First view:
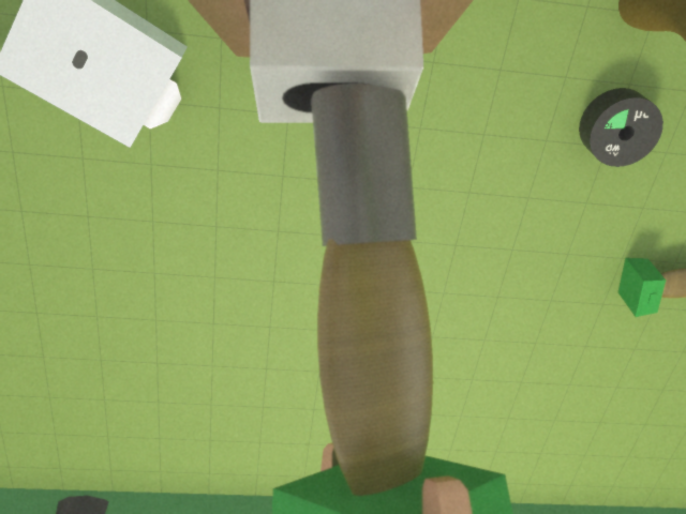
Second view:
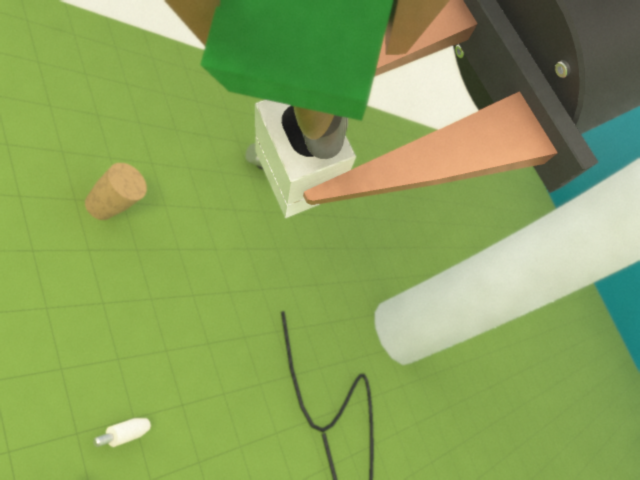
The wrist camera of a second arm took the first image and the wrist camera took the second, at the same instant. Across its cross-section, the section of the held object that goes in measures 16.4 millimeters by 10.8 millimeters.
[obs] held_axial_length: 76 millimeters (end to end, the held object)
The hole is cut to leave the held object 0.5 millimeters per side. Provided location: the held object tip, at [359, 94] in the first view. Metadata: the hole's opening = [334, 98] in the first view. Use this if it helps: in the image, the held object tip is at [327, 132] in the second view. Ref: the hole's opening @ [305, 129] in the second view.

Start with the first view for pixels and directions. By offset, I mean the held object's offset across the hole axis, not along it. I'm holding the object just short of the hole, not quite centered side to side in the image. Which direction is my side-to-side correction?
Leftward.
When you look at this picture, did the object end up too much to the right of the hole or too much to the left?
right
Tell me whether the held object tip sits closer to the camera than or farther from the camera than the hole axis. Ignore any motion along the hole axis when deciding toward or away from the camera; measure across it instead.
Closer
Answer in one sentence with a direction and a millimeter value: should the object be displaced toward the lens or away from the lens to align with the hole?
It should be displaced 5 mm away from the lens.
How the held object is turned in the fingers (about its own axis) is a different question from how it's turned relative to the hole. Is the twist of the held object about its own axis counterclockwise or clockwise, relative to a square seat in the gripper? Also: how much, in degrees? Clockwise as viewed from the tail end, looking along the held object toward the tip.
Clockwise, 15°
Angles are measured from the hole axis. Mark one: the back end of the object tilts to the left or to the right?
right
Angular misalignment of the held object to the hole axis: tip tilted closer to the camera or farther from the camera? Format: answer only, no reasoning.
Closer
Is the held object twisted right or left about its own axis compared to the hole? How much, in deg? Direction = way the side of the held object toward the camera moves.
Right, 38°
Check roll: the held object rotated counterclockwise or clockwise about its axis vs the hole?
Clockwise
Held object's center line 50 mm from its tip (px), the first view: [383, 412]
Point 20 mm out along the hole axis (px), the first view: [337, 216]
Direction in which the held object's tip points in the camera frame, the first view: [-0.08, -1.00, 0.00]
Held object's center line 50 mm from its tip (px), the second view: [315, 62]
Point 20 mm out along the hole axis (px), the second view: [311, 96]
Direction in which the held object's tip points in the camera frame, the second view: [0.06, 0.11, 0.99]
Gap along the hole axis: 2 mm
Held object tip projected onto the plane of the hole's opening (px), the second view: [326, 134]
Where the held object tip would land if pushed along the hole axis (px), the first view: [358, 84]
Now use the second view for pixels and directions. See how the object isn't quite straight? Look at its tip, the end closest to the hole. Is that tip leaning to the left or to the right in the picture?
Right
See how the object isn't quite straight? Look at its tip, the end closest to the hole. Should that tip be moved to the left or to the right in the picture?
Left
